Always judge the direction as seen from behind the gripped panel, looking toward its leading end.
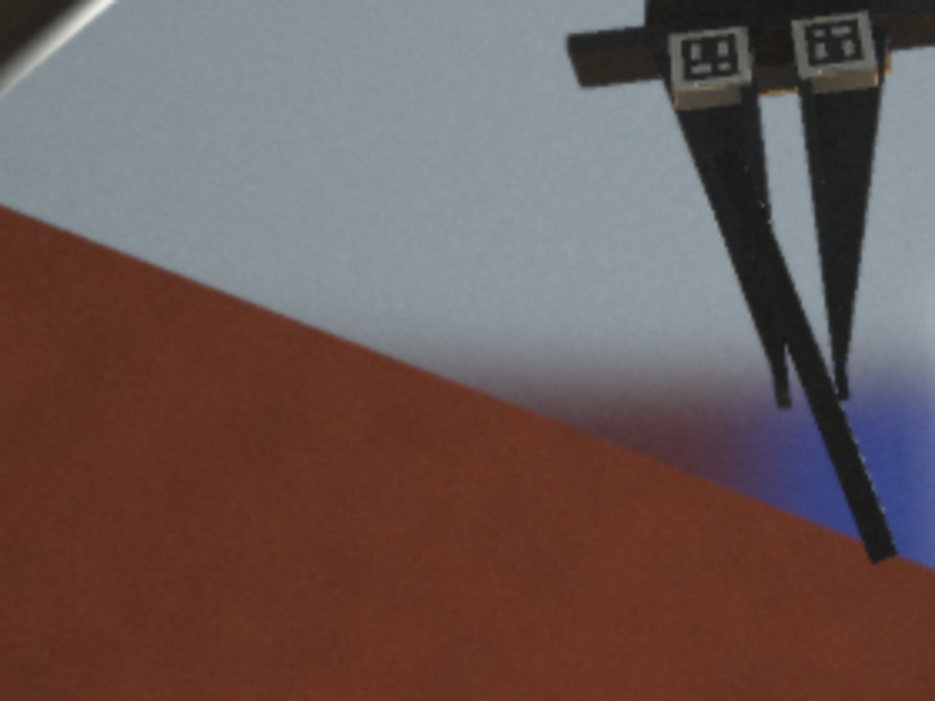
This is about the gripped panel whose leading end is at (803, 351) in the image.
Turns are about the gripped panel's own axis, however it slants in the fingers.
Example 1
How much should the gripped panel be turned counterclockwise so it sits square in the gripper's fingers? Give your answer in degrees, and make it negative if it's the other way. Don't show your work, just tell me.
14.1

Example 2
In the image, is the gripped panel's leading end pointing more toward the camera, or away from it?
toward
